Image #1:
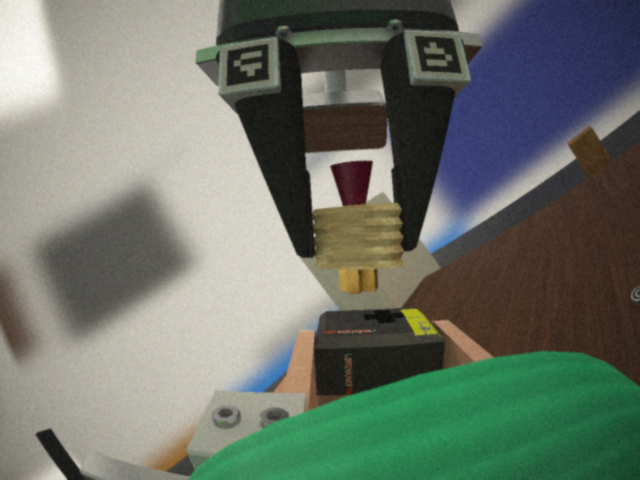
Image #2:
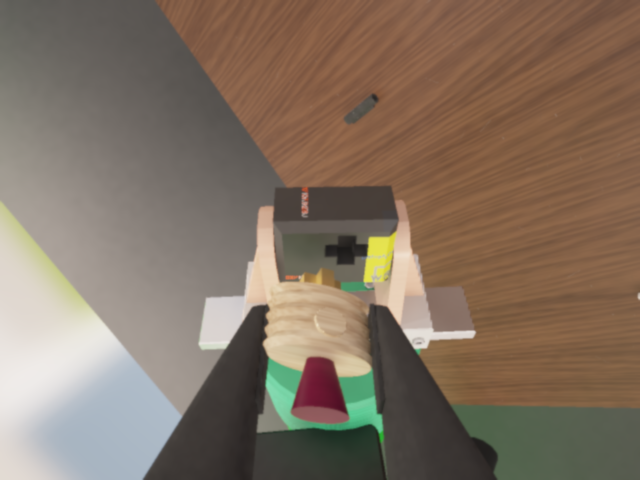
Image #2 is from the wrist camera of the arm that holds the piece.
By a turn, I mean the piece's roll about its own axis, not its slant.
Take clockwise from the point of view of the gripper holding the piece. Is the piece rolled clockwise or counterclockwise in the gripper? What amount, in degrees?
Clockwise, 22 deg
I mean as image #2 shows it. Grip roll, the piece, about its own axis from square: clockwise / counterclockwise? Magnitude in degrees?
Clockwise, 22 deg
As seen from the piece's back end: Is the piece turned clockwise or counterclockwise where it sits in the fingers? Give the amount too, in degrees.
Clockwise, 22 deg
